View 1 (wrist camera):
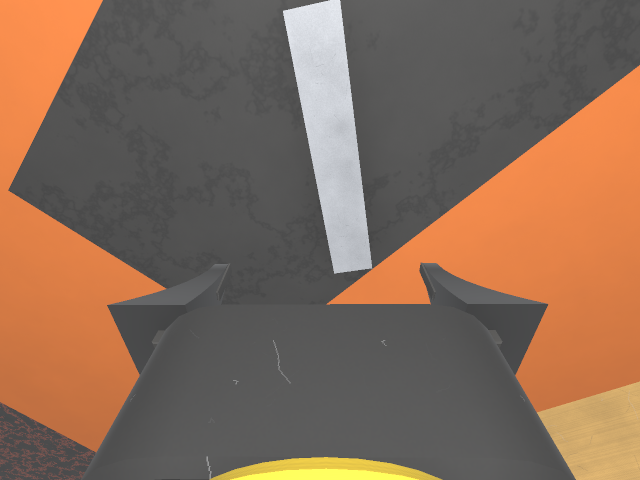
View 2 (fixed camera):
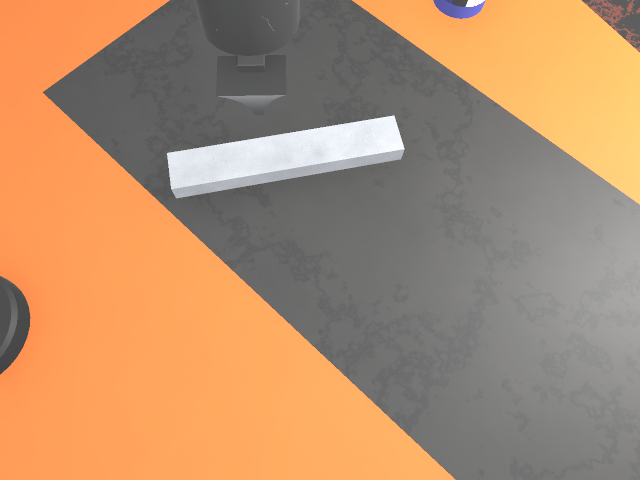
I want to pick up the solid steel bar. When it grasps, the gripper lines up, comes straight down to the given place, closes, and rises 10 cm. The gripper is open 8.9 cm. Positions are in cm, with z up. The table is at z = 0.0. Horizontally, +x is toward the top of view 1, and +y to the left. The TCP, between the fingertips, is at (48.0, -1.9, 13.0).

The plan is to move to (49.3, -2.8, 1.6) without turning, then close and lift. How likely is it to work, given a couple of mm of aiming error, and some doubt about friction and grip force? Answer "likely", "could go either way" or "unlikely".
could go either way

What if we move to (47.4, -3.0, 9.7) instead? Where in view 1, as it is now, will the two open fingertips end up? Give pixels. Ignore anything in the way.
(266, 241) and (422, 241)

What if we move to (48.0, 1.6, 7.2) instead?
(198, 213) and (339, 212)
